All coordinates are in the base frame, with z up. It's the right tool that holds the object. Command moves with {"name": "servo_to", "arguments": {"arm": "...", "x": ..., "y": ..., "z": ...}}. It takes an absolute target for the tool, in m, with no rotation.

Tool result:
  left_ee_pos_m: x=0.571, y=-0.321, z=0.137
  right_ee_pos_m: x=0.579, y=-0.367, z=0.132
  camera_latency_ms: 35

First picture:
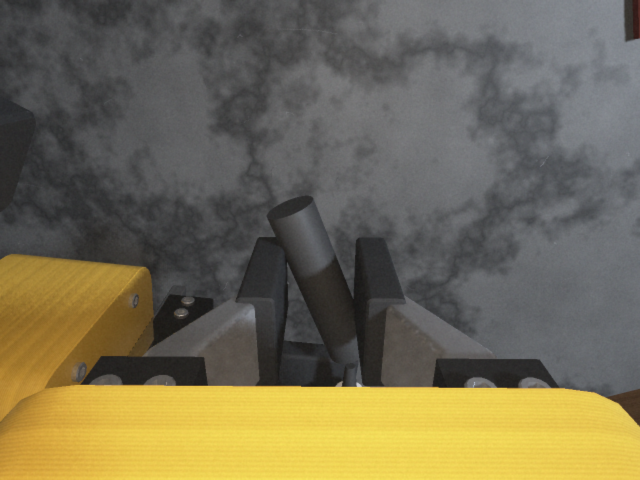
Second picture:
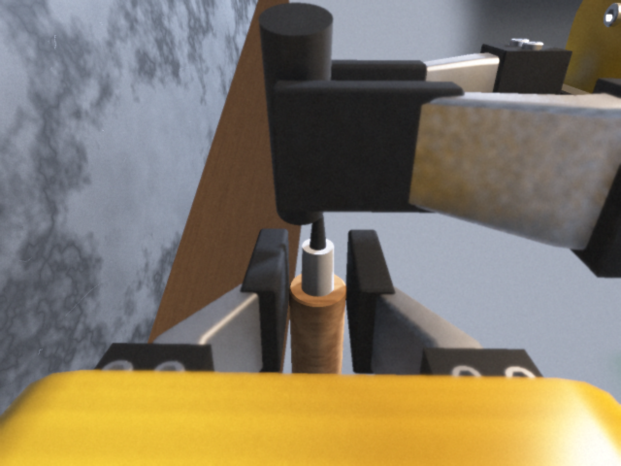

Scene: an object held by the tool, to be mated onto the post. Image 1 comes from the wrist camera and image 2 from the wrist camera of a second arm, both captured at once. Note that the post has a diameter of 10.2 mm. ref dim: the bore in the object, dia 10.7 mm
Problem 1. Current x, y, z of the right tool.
x=0.579, y=-0.367, z=0.132
